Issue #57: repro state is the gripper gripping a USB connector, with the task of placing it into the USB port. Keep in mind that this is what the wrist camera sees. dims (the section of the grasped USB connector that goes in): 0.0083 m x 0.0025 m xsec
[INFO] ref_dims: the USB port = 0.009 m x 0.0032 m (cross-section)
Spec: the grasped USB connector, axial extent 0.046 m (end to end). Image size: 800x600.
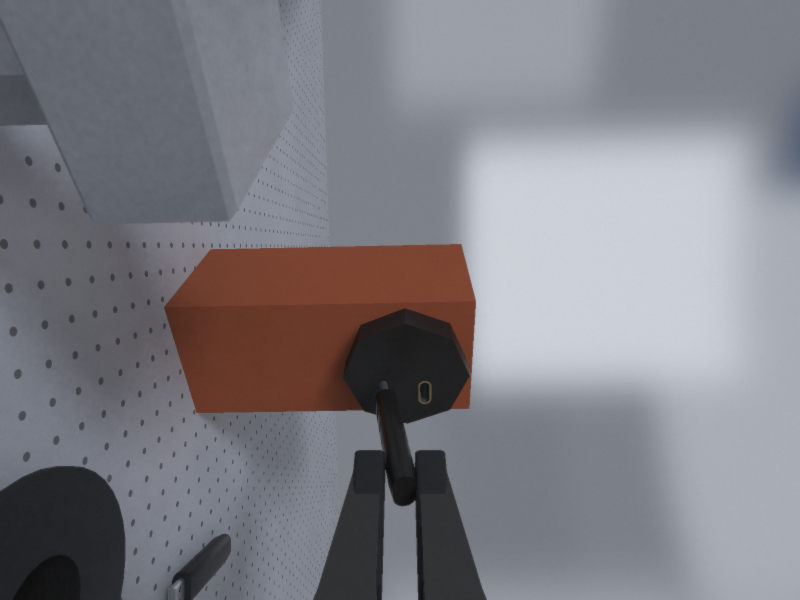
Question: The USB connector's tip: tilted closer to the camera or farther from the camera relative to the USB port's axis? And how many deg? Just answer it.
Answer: farther, 8°
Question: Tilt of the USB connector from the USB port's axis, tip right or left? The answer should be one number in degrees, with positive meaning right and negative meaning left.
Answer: -9
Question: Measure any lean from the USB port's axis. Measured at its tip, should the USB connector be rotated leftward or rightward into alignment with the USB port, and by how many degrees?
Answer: Rightward, 9°
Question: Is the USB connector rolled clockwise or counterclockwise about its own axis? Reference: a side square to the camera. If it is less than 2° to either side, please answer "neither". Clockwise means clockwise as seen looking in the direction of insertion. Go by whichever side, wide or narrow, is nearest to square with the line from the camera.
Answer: clockwise
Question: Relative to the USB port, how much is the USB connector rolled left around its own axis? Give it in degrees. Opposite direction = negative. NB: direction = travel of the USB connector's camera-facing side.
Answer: -1
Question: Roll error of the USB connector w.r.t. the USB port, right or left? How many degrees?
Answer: right, 1°
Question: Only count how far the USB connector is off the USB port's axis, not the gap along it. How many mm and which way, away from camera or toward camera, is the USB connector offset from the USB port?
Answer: 4.5 mm toward the camera.
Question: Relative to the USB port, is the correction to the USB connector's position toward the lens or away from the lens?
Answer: Away from the lens
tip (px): (383, 391)
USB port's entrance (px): (424, 392)
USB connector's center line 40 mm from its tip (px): (400, 474)
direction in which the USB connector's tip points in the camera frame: [-0.14, -0.38, 0.92]
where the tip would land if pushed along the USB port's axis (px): (383, 382)
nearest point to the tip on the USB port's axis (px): (425, 401)
